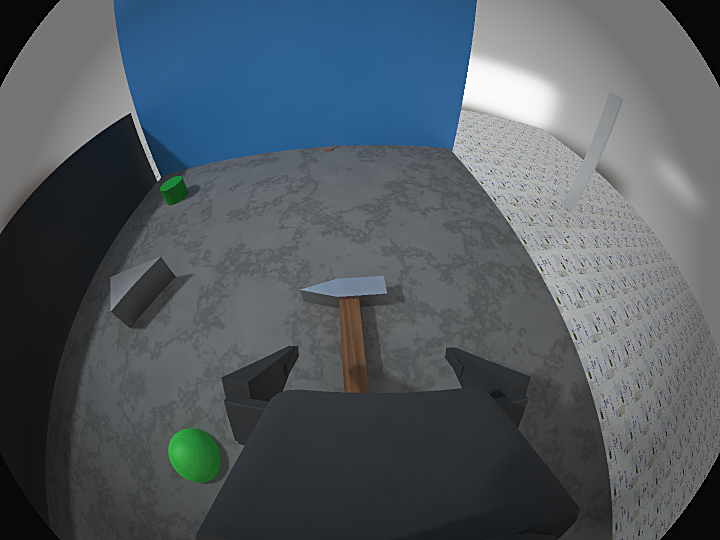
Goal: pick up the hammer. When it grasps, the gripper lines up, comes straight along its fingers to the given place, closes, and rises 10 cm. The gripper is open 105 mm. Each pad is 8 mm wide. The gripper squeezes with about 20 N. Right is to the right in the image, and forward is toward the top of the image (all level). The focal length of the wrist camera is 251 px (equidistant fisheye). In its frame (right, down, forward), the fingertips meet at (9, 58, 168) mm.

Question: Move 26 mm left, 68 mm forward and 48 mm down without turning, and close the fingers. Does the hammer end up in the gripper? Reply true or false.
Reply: true

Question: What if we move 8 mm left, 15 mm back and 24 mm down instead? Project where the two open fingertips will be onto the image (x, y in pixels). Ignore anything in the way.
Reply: (293, 379) and (429, 381)

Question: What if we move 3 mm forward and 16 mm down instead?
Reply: (303, 355) and (438, 356)
